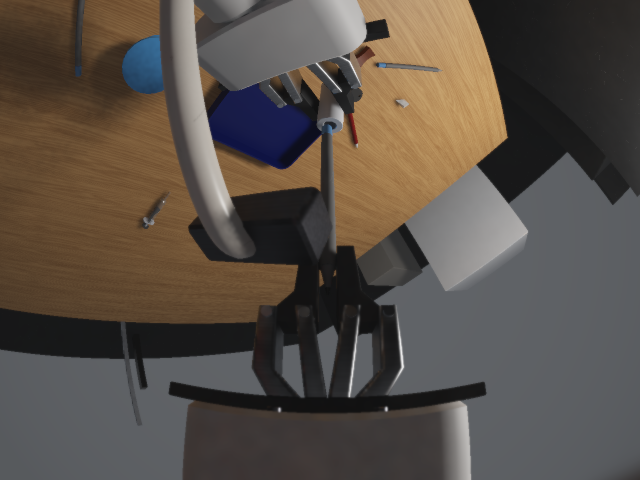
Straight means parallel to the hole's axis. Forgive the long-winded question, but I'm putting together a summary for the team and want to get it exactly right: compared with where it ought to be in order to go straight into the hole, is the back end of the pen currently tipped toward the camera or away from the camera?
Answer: Toward
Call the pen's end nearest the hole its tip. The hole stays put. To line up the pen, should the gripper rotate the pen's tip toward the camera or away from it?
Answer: Rotate the tip 22° toward the camera.
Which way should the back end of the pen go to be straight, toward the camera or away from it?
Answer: Away from the camera, by 22°.
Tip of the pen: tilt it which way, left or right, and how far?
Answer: 3° to the right
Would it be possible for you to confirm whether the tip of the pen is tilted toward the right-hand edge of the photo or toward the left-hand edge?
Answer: It is tilted toward the left-hand edge.
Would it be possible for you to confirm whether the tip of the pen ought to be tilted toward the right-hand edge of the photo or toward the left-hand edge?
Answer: It ought to be tilted toward the right-hand edge.
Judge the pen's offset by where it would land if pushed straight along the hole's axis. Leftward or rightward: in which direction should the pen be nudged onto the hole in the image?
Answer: Rightward
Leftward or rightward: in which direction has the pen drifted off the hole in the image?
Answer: Leftward
